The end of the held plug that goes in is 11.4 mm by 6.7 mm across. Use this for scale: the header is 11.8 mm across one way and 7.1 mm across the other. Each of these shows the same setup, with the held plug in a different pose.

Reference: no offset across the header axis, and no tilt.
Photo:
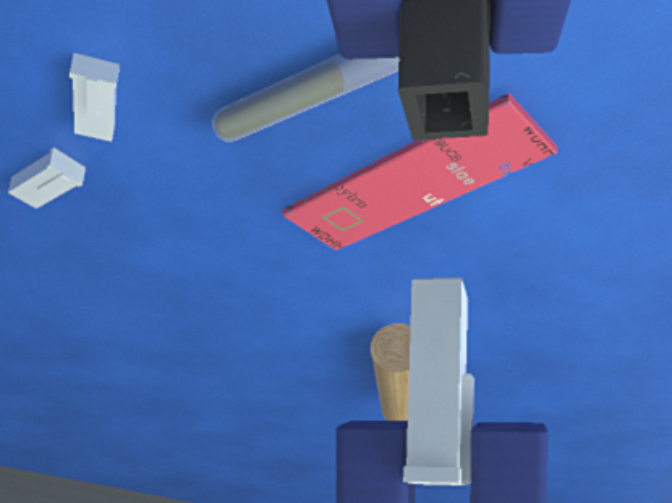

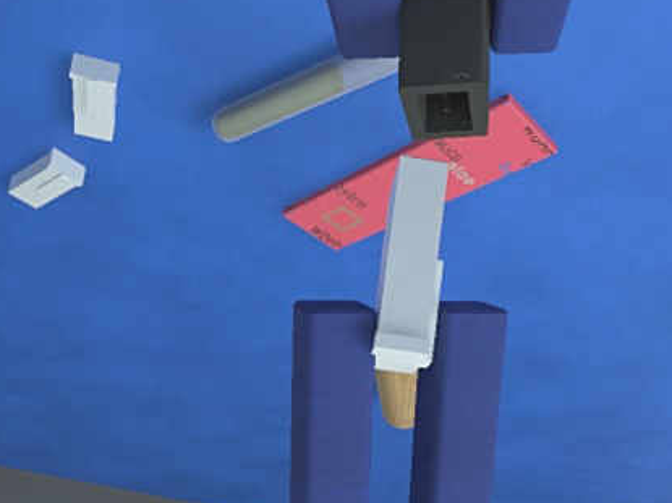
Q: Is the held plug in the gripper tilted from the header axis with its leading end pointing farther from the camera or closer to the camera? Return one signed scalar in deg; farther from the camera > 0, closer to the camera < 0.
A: 4
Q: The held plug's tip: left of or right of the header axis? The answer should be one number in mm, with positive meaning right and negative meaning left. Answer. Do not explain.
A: -4
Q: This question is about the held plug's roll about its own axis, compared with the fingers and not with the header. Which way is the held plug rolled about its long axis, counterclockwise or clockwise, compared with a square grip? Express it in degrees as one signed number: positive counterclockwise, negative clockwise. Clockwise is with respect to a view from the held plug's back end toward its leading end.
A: 10
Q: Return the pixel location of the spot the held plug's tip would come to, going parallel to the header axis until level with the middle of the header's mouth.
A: (420, 117)

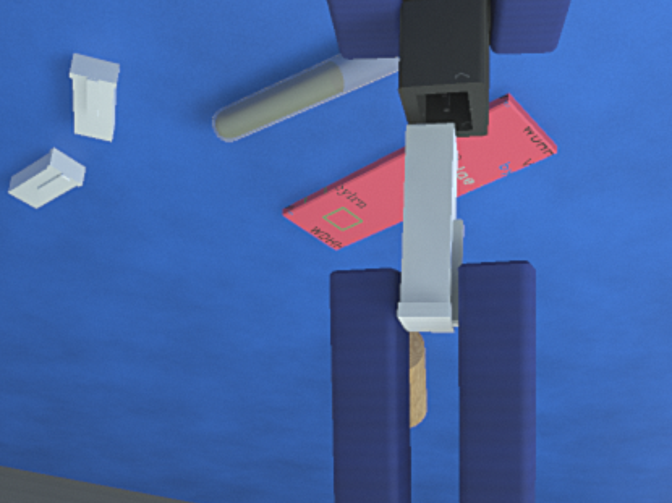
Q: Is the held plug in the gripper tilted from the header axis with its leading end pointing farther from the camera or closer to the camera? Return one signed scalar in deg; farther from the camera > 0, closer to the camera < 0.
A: -2
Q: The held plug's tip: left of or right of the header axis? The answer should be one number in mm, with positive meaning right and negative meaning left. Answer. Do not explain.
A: -2
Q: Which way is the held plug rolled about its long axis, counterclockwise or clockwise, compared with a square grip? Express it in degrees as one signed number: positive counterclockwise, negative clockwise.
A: -8
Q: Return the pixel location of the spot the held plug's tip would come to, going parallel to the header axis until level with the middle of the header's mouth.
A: (433, 124)

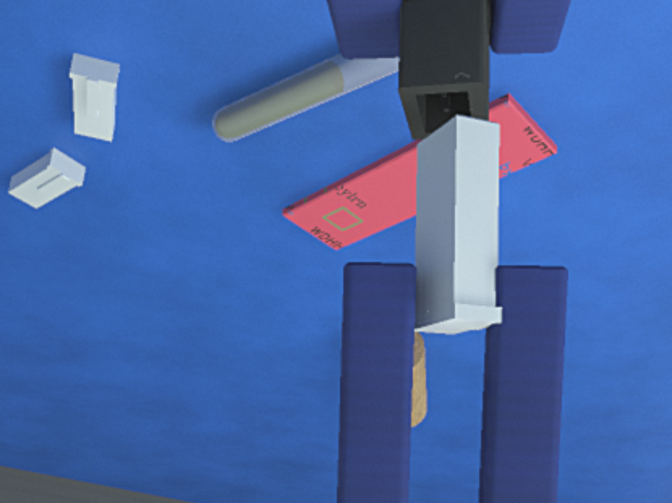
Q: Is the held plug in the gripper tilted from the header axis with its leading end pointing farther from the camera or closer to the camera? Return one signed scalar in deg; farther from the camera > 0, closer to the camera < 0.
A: -3
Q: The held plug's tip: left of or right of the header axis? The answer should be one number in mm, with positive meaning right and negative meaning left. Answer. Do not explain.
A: 2
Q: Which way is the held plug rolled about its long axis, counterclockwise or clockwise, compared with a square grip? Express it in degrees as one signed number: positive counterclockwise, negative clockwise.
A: -27
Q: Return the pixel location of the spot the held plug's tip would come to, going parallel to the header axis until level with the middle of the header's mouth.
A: (457, 110)
